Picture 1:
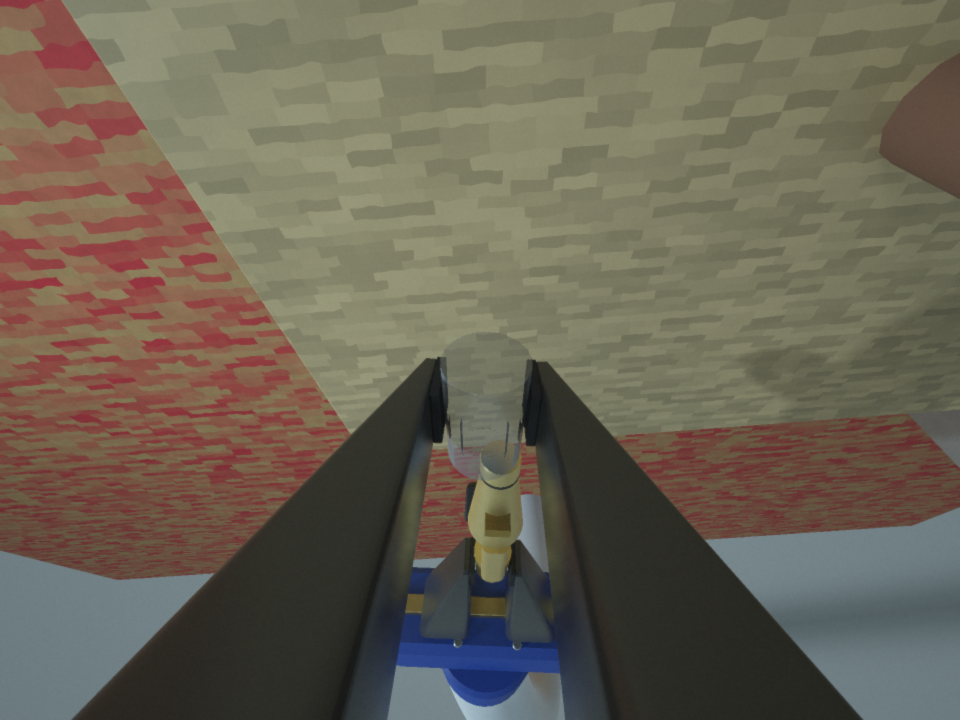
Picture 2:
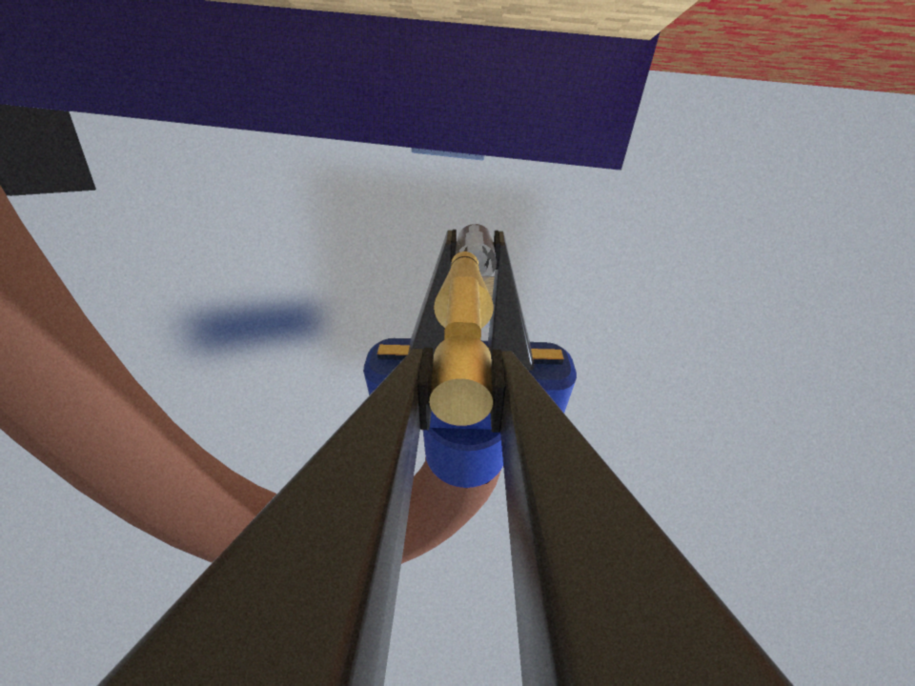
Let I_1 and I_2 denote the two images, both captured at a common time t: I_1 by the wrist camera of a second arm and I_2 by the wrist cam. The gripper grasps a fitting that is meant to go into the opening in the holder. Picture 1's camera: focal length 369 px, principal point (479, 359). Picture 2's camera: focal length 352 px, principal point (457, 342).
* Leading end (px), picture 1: (500, 456)
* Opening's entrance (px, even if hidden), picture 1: (483, 447)
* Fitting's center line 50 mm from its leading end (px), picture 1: (494, 526)
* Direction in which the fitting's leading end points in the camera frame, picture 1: [0.01, -0.73, -0.68]
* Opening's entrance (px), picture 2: (475, 263)
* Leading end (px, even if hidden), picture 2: (464, 264)
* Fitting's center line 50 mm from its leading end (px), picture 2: (463, 316)
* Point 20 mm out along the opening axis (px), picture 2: (476, 279)
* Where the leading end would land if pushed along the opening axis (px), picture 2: (465, 258)
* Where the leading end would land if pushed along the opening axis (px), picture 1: (502, 440)

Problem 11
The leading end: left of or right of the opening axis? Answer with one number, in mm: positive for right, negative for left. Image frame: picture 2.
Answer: -5

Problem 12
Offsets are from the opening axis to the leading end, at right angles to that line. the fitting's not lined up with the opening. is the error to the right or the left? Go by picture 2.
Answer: to the left

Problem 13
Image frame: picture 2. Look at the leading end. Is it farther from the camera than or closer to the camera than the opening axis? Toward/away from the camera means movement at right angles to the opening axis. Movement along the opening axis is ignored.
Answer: Closer

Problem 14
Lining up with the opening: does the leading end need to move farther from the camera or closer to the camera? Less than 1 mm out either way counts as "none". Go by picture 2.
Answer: Farther

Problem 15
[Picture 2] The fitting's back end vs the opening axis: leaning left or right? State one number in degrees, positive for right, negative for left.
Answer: 0

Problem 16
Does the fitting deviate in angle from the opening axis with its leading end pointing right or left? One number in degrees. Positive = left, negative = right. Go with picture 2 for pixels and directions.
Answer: 0

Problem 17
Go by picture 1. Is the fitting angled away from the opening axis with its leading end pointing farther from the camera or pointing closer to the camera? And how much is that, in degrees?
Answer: 0 degrees
